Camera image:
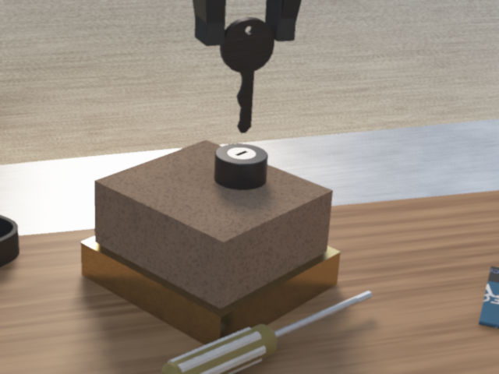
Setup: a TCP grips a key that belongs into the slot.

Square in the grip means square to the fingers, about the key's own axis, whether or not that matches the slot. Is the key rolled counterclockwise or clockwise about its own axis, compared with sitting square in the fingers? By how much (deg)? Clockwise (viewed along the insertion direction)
Hard to tell from this view: probably between 24° clockwise and 5° counterclockwise. I'd look again from closer, or from another side.

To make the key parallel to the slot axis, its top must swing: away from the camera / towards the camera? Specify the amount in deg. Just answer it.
Away, 3°

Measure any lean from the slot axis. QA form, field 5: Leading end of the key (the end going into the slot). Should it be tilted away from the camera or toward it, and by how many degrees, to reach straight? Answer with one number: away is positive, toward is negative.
-3°

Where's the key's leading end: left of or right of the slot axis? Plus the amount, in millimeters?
0 mm

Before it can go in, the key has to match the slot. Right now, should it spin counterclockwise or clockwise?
counterclockwise

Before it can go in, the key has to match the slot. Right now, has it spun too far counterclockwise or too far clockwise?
clockwise
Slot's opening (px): (241,153)
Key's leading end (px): (242,132)
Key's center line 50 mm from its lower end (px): (247,35)
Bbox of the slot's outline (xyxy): [234, 150, 249, 156]
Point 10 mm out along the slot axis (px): (242,134)
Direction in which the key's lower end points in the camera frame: [-0.05, 0.88, 0.47]
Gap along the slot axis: 11 mm
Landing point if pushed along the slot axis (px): (241,153)
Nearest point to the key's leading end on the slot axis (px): (242,132)
